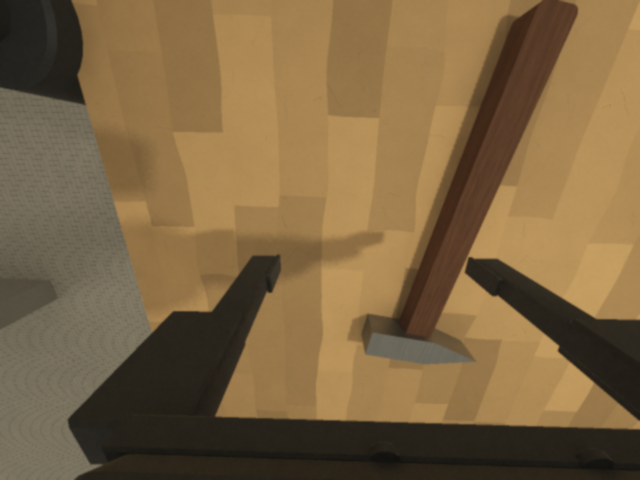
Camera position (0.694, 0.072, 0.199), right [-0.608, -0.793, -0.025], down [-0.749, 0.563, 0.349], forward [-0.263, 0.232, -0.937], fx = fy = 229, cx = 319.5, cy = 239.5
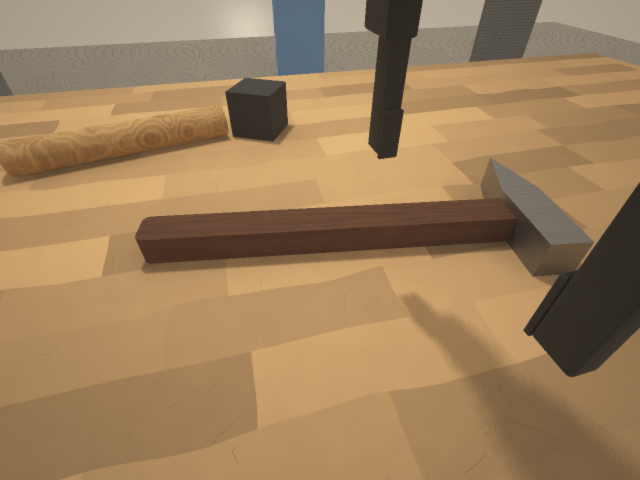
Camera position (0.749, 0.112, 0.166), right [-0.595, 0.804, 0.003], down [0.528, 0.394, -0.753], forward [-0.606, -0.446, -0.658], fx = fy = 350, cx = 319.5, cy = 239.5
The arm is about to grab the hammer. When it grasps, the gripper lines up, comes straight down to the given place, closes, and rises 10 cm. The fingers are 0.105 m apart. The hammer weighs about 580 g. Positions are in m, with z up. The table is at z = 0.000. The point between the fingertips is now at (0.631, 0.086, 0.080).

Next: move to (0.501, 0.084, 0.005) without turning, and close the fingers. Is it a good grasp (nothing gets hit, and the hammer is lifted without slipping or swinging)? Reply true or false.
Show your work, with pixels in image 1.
Open fingertips: (378, 320) and (482, 322)
Their height above the table: 0.005 m
Way in: a finger hits the hammer at (370, 339).
Answer: false

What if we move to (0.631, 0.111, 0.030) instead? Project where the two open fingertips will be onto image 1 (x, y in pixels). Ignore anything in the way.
(269, 251) and (400, 253)

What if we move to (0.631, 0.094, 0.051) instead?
(280, 250) and (431, 252)

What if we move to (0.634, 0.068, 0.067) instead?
(304, 233) and (480, 235)
